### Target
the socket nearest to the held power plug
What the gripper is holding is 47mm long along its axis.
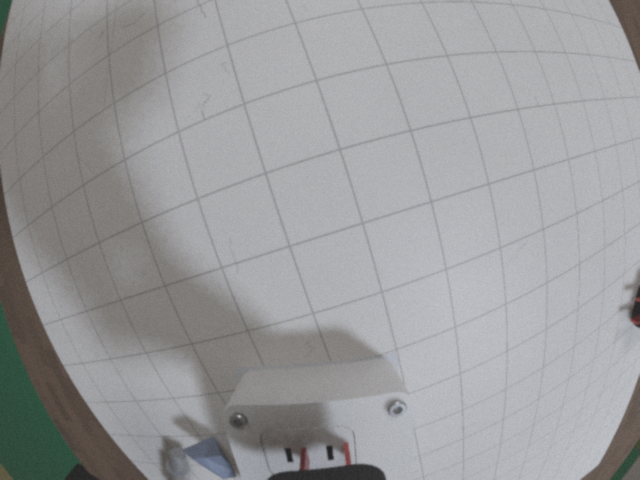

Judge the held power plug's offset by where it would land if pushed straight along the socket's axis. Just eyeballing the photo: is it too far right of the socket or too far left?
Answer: It's too far right.
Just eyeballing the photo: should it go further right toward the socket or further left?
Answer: It should go further left.
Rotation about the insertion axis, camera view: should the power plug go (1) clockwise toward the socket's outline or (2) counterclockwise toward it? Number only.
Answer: 1
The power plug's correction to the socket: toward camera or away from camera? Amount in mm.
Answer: Away from camera, 2 mm.
